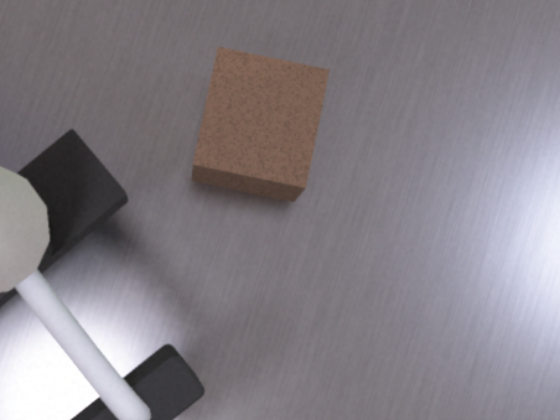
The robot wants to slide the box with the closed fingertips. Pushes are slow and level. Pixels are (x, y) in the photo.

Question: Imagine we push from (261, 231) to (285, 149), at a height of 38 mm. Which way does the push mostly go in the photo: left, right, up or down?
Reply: up

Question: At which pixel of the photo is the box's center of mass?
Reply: (257, 127)

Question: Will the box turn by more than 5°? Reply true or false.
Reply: true
